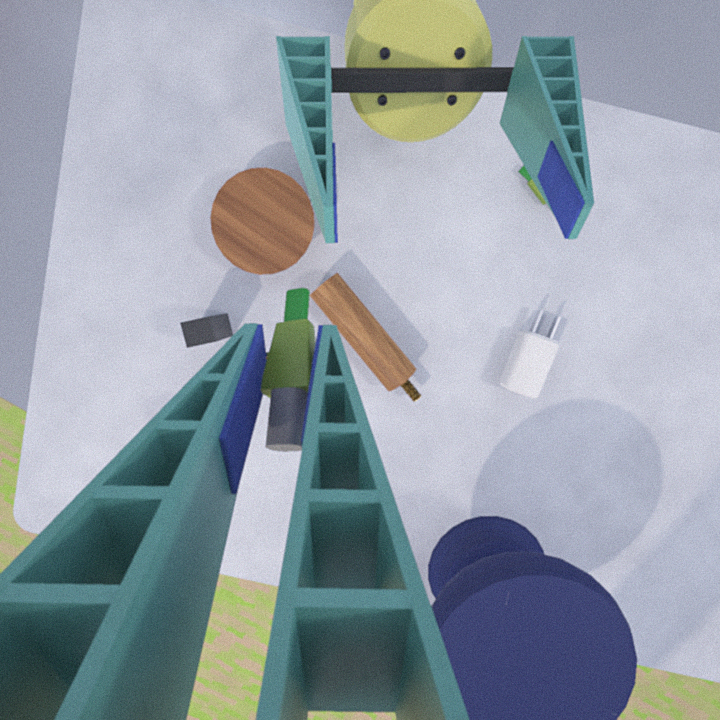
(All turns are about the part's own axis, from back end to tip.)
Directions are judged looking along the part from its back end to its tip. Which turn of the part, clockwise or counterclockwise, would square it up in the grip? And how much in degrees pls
17.9 degrees clockwise

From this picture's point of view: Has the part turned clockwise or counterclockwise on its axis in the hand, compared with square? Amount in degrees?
17.9 degrees counterclockwise

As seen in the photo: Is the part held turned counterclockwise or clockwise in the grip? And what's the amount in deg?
17.9 degrees counterclockwise
